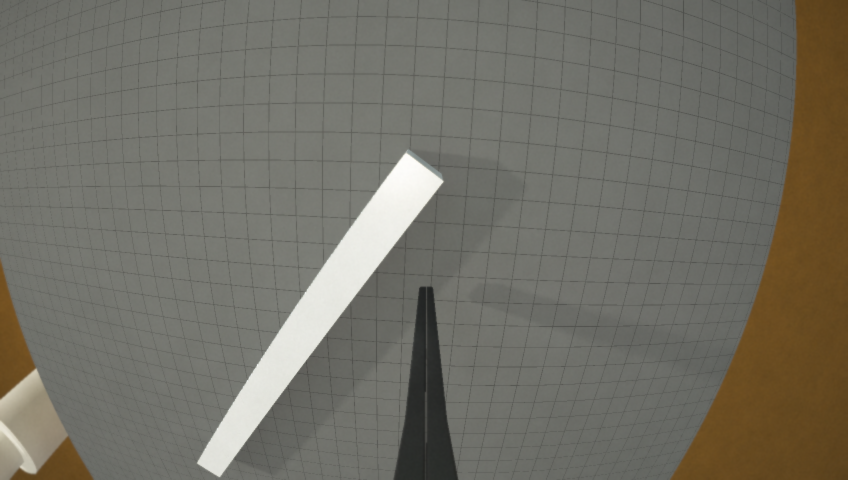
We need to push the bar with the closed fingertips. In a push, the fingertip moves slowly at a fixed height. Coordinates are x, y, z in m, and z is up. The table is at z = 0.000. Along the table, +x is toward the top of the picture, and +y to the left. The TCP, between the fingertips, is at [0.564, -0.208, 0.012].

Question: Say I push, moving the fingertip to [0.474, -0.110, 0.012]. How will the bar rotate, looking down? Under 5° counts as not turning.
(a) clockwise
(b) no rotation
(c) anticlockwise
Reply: b
